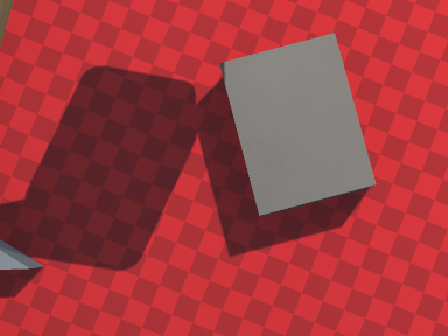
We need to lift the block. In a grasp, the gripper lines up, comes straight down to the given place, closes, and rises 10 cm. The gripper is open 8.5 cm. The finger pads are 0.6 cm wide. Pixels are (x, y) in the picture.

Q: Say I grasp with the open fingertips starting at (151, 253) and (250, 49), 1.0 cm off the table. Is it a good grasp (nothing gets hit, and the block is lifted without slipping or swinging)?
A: No.
